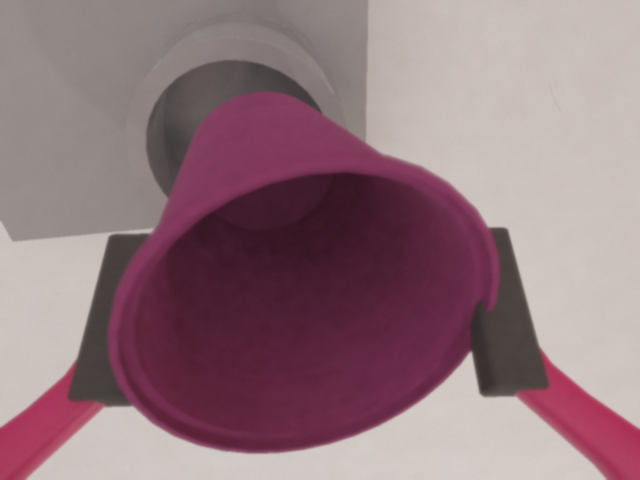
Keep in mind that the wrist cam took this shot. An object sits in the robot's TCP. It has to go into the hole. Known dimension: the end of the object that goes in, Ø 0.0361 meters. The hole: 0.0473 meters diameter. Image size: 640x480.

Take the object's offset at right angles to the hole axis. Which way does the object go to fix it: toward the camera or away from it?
Away from the camera, 1.6 mm.
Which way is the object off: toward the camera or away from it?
Toward the camera, 1.6 mm.
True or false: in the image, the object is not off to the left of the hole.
True
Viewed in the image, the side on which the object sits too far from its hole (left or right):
Right
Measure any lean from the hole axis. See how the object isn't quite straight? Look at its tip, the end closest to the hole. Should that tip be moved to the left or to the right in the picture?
Right
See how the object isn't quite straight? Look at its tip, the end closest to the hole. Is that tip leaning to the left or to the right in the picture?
Left
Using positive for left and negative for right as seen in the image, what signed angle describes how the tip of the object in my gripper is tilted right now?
7.5°
